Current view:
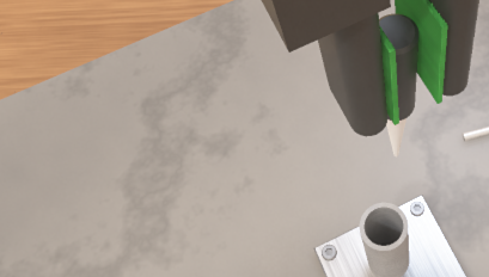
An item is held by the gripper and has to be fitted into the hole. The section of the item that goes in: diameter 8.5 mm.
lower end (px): (396, 154)
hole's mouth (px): (383, 226)
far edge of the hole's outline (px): (381, 207)
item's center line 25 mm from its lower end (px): (395, 129)
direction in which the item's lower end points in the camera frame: [0.02, 0.46, 0.89]
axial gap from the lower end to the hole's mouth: 10.0 mm
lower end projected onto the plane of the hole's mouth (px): (396, 164)
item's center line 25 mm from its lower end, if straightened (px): (394, 125)
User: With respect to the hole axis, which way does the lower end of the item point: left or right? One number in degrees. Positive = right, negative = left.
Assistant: -1
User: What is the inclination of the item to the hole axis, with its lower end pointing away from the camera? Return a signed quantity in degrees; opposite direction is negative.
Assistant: 4
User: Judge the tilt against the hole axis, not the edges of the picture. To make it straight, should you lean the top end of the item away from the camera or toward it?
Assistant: away
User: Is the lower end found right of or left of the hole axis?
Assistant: right
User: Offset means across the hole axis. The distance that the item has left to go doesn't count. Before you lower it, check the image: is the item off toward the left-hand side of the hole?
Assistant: No
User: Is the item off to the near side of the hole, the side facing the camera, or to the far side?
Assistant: far
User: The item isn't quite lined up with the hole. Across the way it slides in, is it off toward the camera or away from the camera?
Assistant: away
